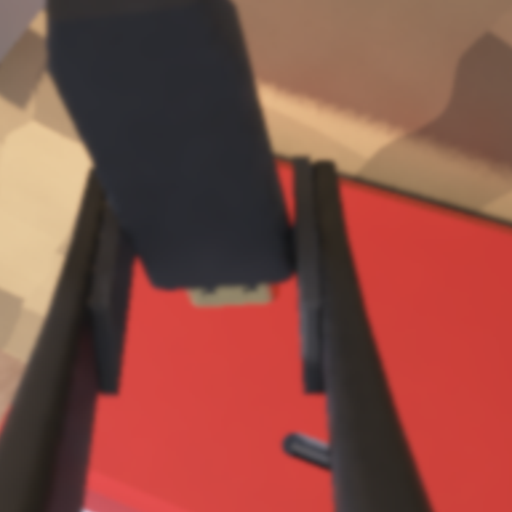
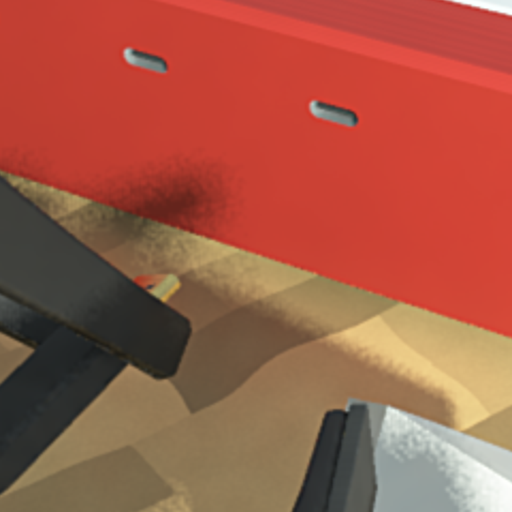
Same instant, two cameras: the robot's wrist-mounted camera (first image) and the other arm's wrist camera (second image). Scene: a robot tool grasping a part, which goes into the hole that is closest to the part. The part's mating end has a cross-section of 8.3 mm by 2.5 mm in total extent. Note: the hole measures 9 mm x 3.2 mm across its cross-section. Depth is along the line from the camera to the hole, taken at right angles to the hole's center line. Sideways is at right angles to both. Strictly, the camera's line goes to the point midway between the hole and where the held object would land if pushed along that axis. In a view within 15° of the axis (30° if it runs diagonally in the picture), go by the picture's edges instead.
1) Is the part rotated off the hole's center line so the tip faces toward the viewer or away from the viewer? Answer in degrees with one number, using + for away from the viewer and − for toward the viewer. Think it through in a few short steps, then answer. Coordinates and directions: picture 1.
Tip at (234, 293)
30 mm back along its center line: (172, 123)
If it were straight, that would be at (166, 119)
The difference has a component of 5.8 px toward the viewer
At about 11.45 px/mm, that's 5.8 / 11.45 = 0.5 mm
Its rear end leans asin(0.5 / 30) = 1° that way, so its tip points away from the viewer
Answer: 1
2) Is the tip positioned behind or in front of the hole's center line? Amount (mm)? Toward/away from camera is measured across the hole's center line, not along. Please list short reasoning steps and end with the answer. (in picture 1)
Picture 1: tip at (234, 293), hole at (316, 453)
Picture 2: tip at (158, 281), hole at (334, 113)
Let g be the gap along the axis, d the offset away from picture 1's camera, and s the offset to the right in picture 1
s ≈ -2.2 mm
In picture 1 it looks 15.4 mm out along the axis: 0.33 g + 0.94 d + 0.02 s = 15.4
In picture 2 it looks 33.7 mm out along the axis: 0.68 g + 0.15 d + 0.72 s = 33.7
Solving: g = 52.3 mm, d = -1.9 mm
Answer: 1.9 mm in front
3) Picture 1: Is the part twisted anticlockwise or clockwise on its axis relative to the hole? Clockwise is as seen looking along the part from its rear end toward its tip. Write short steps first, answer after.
Across its tip, its midline runs from (189, 296) to (280, 290)
Matched to the hole, that would run from (193, 278) to (276, 308)
So it's rolled about 24° anticlockwise
Answer: Anticlockwise
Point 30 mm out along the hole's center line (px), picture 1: (283, 360)
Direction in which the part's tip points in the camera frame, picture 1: [0.25, 0.52, 0.81]
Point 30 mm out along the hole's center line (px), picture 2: (241, 211)
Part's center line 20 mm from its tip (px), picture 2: (71, 367)
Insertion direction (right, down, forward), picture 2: [0.46, -0.60, 0.66]
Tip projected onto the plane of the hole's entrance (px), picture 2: (334, 98)
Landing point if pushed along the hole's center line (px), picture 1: (305, 475)
